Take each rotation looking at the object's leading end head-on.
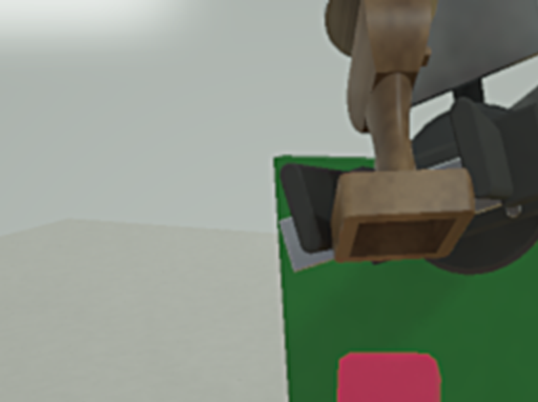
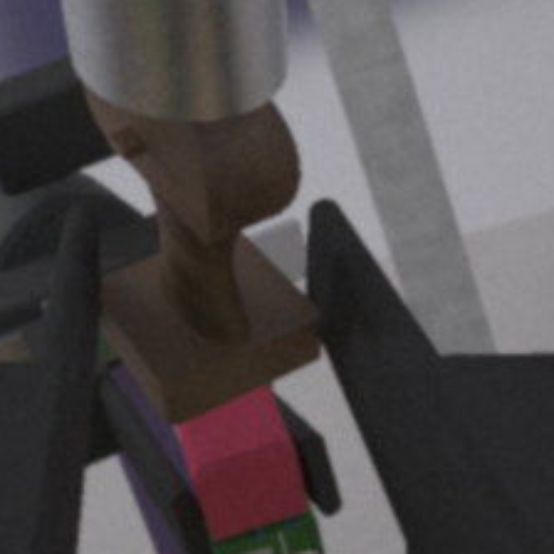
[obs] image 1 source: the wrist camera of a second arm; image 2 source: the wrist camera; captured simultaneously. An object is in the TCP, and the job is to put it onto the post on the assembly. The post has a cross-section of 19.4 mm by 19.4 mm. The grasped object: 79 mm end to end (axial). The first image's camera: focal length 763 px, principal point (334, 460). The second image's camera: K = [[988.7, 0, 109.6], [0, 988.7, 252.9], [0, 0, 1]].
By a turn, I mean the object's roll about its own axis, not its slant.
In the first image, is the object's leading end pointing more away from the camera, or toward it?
Toward
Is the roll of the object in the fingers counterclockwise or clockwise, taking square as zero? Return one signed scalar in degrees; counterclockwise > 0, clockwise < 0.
-26
